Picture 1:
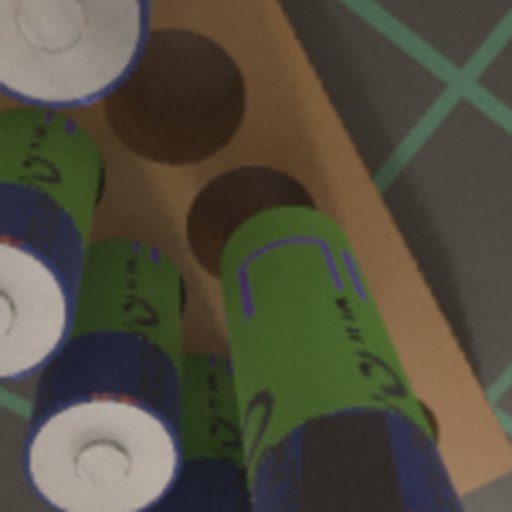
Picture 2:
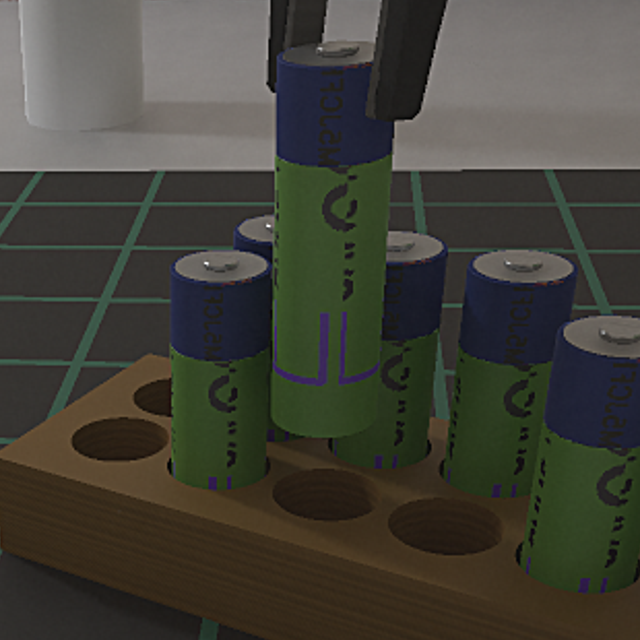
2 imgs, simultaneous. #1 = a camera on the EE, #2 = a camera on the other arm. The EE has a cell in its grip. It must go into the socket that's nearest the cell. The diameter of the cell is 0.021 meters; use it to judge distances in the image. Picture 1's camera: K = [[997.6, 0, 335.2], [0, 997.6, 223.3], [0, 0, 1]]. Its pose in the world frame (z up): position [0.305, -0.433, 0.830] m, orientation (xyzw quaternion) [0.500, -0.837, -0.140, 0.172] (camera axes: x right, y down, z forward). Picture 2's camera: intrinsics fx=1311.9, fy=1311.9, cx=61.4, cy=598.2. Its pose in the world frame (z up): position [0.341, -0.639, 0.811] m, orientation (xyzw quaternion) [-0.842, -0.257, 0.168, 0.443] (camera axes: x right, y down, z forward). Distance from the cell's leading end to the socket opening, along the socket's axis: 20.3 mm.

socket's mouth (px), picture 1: x=253, y=228
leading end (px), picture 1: x=287, y=267
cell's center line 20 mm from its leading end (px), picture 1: x=305, y=332
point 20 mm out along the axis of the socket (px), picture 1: x=262, y=280
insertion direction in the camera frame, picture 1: [-0.15, -0.41, 0.90]
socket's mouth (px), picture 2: x=326, y=493
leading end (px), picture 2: x=323, y=415
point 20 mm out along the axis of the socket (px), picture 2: x=332, y=409
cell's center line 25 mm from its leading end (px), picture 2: x=327, y=299
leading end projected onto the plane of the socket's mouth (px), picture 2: x=318, y=502
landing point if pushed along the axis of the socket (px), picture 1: x=275, y=215
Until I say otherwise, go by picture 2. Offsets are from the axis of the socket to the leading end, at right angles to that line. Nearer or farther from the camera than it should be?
nearer
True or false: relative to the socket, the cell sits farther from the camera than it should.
False
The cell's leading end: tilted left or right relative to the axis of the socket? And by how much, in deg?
1° right
